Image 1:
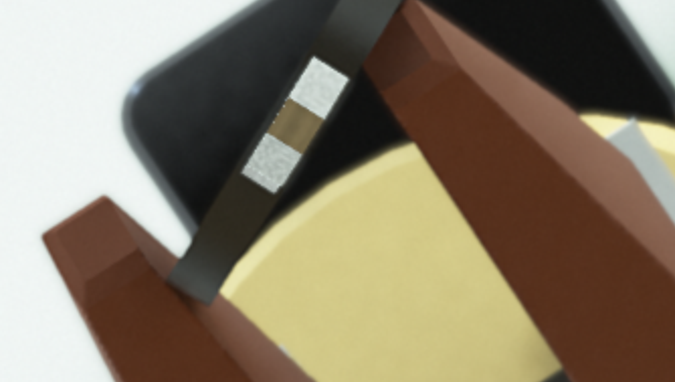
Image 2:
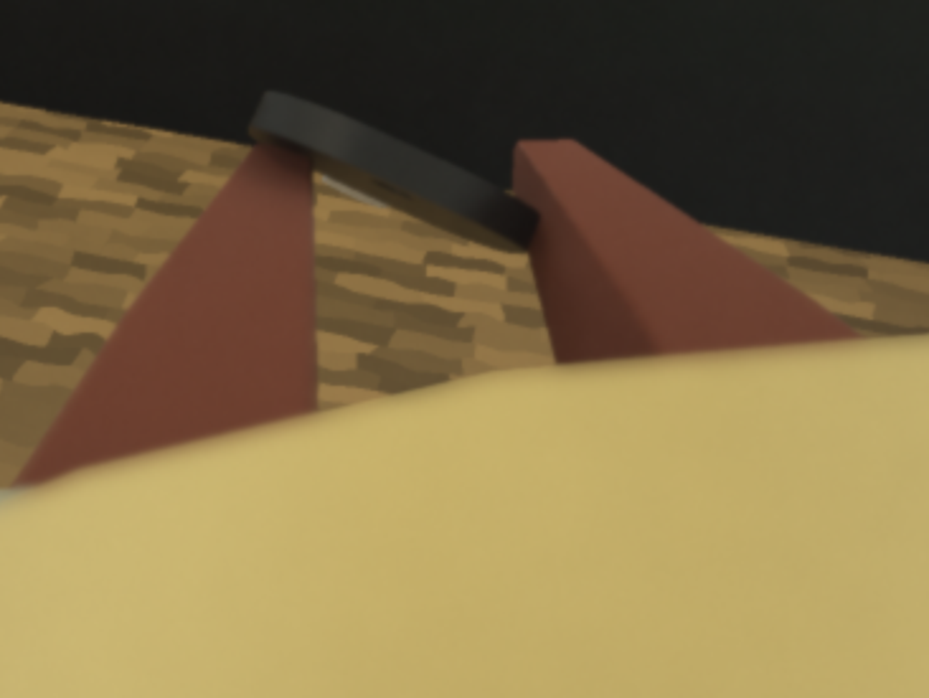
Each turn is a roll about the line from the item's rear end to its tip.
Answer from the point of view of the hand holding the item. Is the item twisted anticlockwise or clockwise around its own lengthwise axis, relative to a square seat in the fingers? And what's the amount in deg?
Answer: Clockwise, 25°
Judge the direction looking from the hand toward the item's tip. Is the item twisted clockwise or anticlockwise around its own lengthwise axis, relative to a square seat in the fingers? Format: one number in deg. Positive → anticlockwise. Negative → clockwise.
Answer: -25
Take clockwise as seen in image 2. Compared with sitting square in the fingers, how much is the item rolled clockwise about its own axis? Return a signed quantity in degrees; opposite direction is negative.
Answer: 25
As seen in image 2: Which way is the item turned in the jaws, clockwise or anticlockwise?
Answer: Clockwise
